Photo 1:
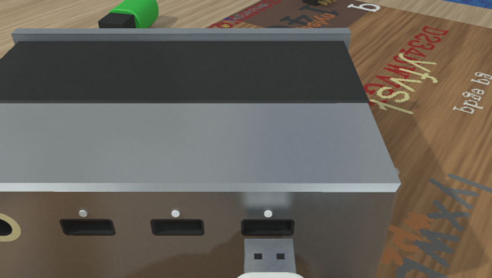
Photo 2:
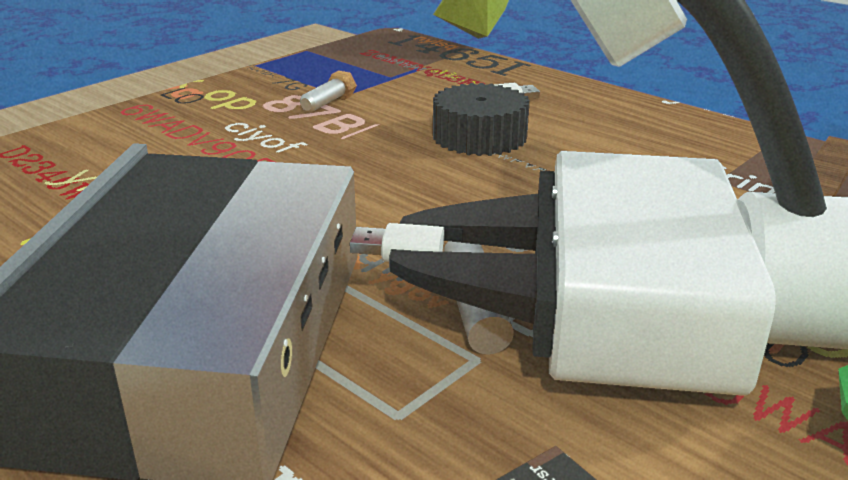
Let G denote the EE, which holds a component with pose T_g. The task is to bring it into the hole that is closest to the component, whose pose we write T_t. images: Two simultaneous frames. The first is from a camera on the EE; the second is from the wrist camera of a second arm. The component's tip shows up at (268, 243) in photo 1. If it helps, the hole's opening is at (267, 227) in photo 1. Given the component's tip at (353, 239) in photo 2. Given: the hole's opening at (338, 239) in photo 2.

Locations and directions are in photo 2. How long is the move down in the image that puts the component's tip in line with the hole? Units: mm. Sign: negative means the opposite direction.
0.1
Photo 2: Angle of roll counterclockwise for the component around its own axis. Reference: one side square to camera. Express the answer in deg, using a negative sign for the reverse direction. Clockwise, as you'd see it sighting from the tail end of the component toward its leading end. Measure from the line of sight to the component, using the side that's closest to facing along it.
31
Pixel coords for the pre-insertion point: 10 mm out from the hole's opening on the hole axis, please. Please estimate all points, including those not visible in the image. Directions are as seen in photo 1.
(269, 258)
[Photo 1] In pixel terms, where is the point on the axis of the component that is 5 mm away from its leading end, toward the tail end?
(269, 260)
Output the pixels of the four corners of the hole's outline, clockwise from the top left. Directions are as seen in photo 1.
(243, 220), (292, 220), (291, 234), (243, 233)
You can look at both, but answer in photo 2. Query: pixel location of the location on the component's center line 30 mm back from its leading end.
(434, 245)
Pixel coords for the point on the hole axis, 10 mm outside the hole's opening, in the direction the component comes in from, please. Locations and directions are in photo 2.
(365, 240)
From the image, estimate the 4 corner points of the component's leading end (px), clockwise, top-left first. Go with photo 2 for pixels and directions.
(356, 226), (356, 237), (349, 253), (349, 242)
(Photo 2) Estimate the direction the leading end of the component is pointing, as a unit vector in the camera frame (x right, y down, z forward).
[-0.99, -0.07, 0.11]
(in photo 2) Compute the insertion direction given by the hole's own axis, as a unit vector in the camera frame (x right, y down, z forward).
[-0.99, -0.07, 0.11]
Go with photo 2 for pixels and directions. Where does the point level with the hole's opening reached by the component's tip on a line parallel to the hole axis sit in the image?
(338, 238)
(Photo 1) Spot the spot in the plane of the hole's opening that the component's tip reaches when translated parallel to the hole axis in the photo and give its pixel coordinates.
(267, 227)
